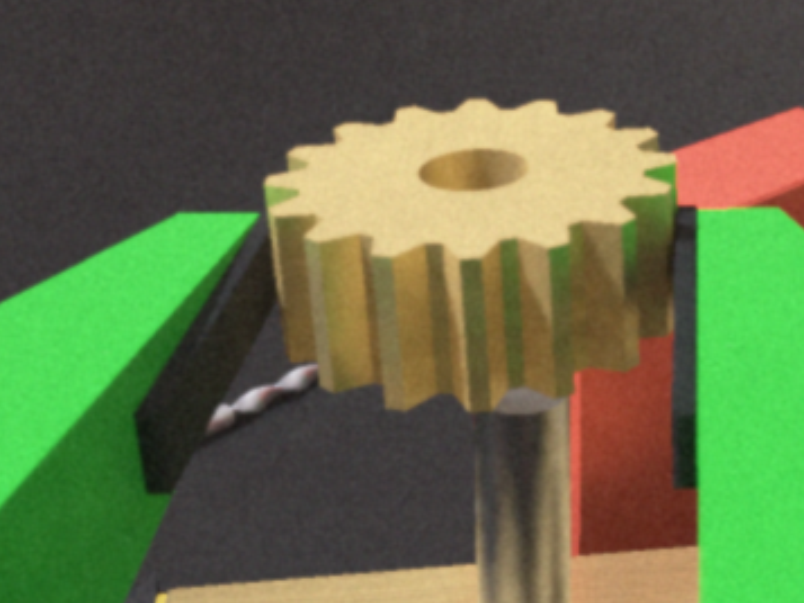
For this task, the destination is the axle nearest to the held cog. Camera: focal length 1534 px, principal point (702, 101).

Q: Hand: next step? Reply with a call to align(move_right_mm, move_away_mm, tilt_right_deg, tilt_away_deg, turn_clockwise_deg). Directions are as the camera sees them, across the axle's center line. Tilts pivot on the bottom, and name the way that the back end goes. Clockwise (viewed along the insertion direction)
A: align(3.2, 2.8, 2, 0, 0)
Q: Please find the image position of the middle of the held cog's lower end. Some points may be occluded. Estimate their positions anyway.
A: (483, 308)
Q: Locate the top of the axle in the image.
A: (521, 388)
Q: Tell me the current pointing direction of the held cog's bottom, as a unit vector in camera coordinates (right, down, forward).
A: [0.01, 0.94, 0.35]
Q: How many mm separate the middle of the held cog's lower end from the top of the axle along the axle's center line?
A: 9.6 mm
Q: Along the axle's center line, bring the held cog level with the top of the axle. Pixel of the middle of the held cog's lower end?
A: (485, 406)
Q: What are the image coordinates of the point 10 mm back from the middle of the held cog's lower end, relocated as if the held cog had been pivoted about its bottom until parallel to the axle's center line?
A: (480, 200)
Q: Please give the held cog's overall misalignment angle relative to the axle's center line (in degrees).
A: 2
